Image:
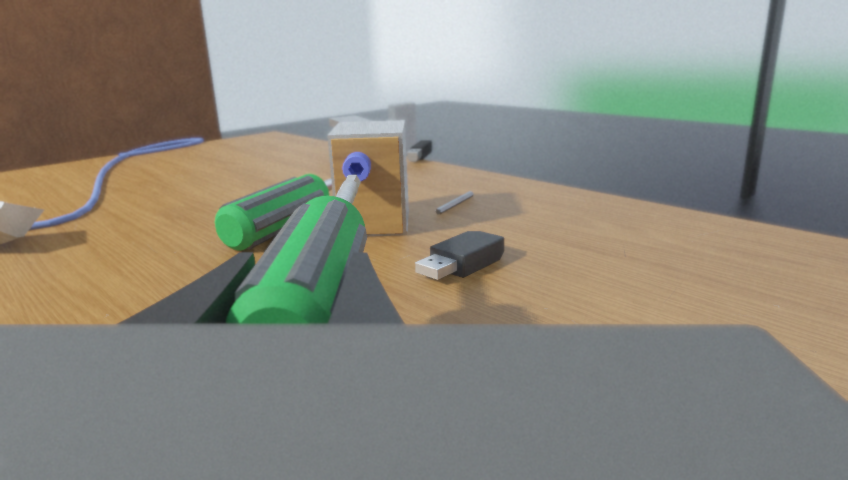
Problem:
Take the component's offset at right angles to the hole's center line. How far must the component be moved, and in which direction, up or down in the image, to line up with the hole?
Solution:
1.9 mm down
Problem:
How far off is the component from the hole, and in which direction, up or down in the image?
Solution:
1.9 mm up
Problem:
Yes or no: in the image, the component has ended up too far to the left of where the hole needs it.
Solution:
No
